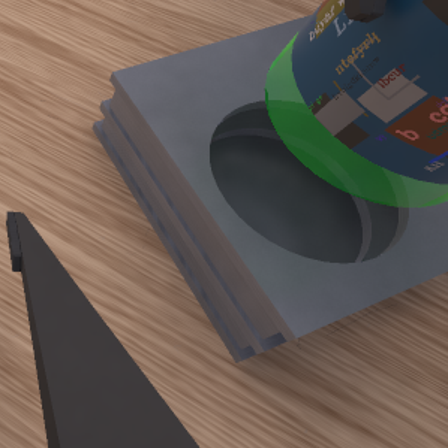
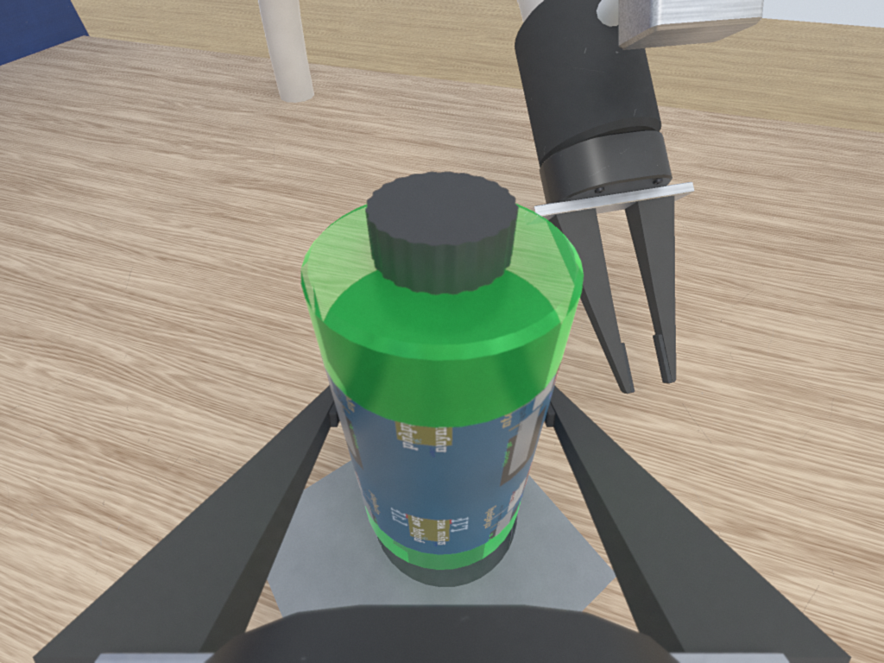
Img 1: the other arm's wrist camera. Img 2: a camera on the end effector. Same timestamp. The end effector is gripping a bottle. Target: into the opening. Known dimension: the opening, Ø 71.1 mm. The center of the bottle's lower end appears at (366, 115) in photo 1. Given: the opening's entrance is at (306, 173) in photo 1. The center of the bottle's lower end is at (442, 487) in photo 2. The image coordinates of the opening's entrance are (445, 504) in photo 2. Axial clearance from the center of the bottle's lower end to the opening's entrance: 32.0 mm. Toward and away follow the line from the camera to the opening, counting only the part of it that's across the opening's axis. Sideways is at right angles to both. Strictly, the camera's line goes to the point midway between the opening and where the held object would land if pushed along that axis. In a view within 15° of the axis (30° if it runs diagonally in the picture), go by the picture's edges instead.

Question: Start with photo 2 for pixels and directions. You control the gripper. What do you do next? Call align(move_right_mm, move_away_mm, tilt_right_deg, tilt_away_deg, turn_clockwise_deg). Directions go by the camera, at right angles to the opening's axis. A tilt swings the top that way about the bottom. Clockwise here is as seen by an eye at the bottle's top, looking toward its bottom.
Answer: align(1.5, 3.5, 0, -5, 0)
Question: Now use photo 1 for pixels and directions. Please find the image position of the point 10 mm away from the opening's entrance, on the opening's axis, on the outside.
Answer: (322, 159)
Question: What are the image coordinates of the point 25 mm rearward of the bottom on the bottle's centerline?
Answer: (428, 68)
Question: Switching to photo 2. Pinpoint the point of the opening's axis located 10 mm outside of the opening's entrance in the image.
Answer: (445, 497)
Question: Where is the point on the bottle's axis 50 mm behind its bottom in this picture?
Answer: (442, 421)
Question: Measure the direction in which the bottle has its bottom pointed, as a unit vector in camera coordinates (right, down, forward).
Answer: [0.00, 0.72, 0.70]
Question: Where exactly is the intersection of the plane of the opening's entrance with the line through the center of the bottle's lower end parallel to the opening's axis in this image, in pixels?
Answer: (442, 512)
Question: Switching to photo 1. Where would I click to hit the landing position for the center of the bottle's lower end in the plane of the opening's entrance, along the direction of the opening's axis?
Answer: (309, 166)
